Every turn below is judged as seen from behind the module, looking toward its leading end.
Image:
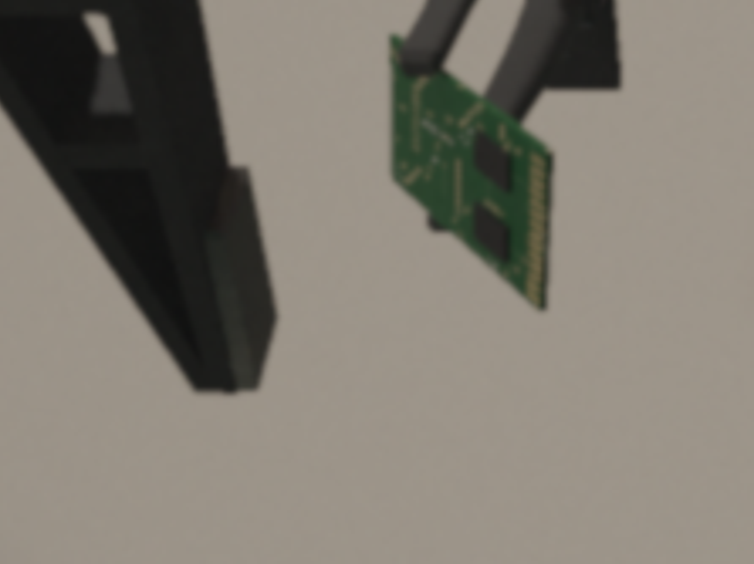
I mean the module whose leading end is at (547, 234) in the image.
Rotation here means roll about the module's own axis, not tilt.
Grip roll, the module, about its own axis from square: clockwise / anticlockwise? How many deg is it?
9 deg anticlockwise
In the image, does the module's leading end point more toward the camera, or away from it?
Toward
